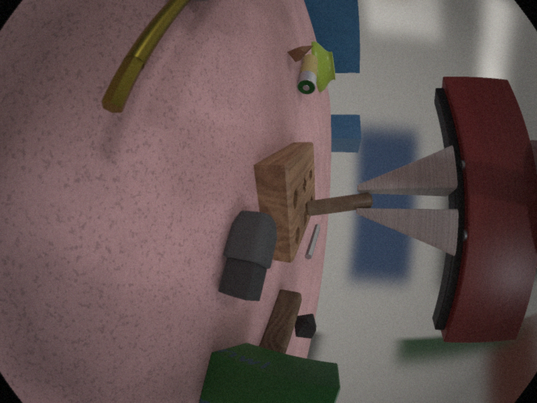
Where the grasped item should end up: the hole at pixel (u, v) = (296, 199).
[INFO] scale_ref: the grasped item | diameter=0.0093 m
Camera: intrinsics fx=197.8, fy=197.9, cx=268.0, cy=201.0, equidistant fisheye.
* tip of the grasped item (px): (306,208)
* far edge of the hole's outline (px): (298,199)
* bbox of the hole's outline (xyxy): [293, 189, 298, 209]
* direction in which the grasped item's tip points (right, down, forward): [-0.93, 0.14, 0.33]
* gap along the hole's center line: 3.4 mm
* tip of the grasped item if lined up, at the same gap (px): (302,199)
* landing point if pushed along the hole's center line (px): (300,208)
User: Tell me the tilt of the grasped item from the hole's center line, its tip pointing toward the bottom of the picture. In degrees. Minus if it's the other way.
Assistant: +11
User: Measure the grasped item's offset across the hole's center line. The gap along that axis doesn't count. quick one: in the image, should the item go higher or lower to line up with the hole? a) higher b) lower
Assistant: a
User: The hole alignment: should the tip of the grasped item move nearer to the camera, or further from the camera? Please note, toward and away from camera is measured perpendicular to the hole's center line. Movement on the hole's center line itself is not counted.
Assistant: nearer
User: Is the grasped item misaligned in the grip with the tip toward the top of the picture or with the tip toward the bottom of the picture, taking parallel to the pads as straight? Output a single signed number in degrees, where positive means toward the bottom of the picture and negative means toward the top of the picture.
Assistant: +11
